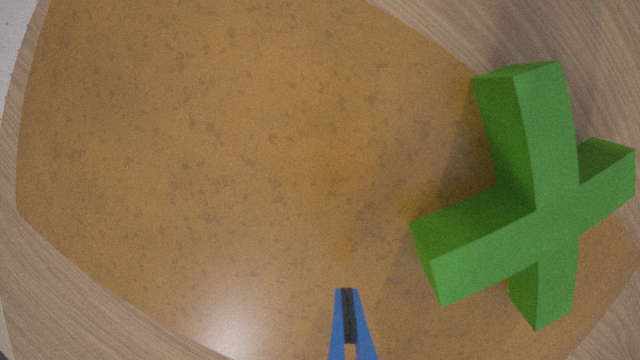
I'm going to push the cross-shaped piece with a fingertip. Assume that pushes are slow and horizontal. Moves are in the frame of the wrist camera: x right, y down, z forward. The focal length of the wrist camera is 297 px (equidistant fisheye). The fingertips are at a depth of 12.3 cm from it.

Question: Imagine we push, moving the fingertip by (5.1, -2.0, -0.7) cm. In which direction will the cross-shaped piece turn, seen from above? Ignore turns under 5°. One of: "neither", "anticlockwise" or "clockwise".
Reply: neither

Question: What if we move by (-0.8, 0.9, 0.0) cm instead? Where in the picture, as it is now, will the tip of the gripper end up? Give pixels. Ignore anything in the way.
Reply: (326, 312)
